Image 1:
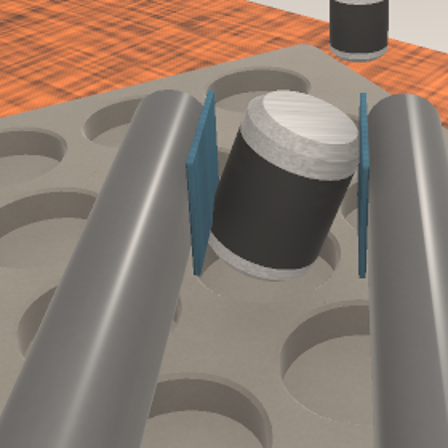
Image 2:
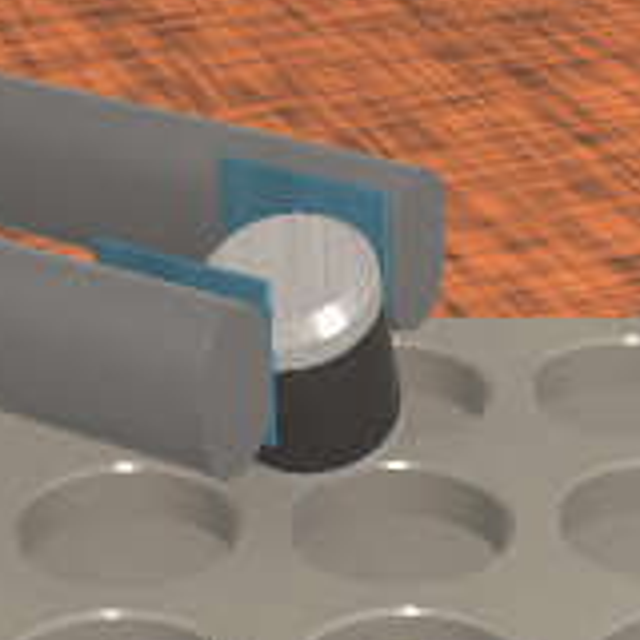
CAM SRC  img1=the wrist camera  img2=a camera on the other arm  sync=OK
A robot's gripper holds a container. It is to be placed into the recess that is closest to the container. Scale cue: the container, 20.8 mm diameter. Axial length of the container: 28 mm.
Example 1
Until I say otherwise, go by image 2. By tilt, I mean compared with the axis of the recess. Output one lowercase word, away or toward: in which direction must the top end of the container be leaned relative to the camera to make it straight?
away
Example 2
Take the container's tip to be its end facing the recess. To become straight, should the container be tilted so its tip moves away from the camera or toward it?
It should be tilted so its tip moves toward the camera.
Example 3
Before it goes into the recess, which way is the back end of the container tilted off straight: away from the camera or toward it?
The back end is tilted 20° toward the camera.
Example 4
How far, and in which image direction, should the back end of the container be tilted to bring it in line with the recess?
8° to the right
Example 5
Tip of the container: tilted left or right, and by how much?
Right by 8°
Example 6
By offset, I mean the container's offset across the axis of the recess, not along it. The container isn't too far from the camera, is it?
Yes, it is.
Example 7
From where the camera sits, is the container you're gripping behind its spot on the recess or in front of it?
Behind
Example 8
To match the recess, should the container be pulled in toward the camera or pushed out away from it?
Pulled in
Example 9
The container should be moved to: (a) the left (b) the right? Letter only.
b
